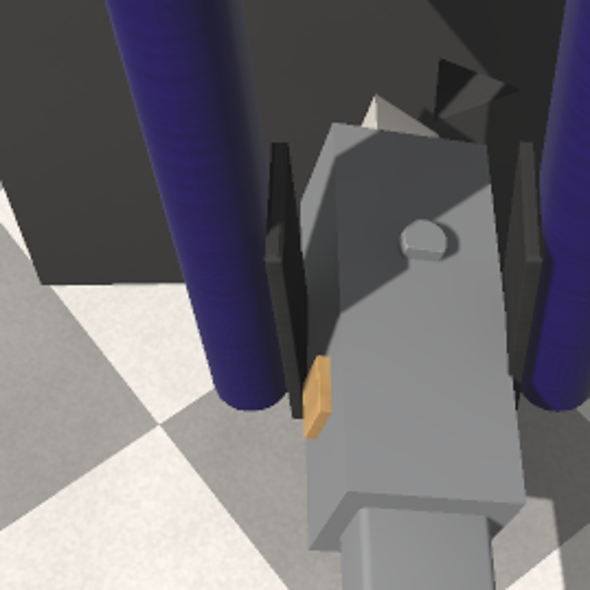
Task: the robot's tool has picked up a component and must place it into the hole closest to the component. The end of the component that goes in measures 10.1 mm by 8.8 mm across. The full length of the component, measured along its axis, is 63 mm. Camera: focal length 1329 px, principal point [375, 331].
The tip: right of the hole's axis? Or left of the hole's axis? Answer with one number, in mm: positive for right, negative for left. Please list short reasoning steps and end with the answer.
Tip at [387, 126], hole at [465, 90]
Gap along the axis ≈ 5.3 mm
Pushed straight in, it lands at [386, 87]
Its miss has a component of 78.4 px left
Scale that way ≈ 9.13 px/mm
Offset = 78.4 / 9.13 = 8.6 mm
Answer: -8.6

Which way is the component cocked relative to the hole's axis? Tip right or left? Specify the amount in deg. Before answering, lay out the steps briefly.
Tip at [387, 126]
50 mm back along its center line: [416, 569]
If it were straight, that would be at [404, 574]
The difference has a component of 12.4 px right
At about 11.24 px/mm, that's 12.4 / 11.24 = 1.1 mm
Its rear end leans asin(1.1 / 50) = 1° that way, so its tip points left
Answer: left, 1°

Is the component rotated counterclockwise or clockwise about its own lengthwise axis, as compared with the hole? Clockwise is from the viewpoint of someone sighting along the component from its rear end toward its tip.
clockwise

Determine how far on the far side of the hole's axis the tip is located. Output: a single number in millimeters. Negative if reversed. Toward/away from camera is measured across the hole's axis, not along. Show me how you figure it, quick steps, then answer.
Tip at [387, 126], hole at [465, 90]
Gap along the axis ≈ 5.3 mm
Pushed straight in, it lands at [386, 87]
Its miss has a component of 8.1 px toward the camera
Scale that way ≈ 5.84 px/mm
Offset = 8.1 / 5.84 = 1.4 mm
Answer: -1.4

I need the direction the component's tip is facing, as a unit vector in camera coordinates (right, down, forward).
[-0.05, -0.86, 0.50]

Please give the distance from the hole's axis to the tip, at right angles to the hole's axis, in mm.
8.7 mm
